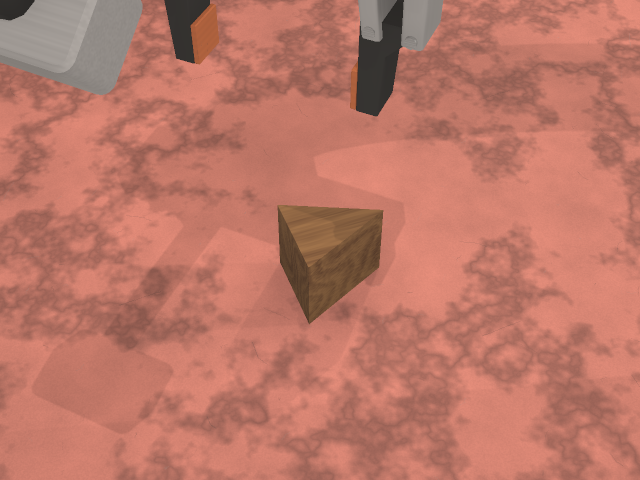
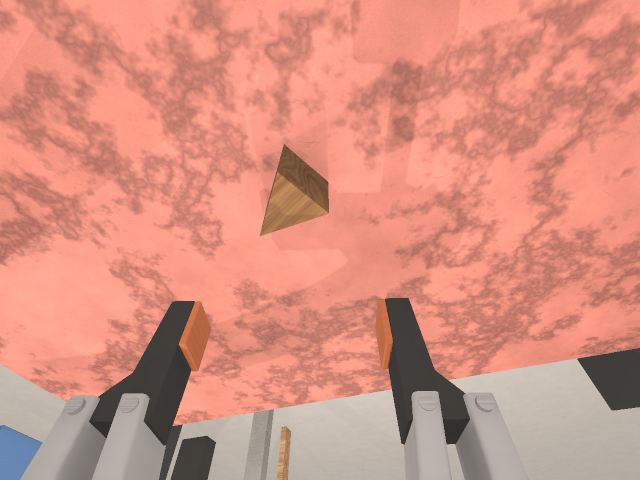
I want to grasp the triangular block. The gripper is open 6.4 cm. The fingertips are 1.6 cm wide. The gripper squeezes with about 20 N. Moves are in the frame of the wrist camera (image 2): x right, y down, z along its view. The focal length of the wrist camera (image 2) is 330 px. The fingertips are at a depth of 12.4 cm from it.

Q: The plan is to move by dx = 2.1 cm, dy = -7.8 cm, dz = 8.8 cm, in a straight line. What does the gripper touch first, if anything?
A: The triangular block
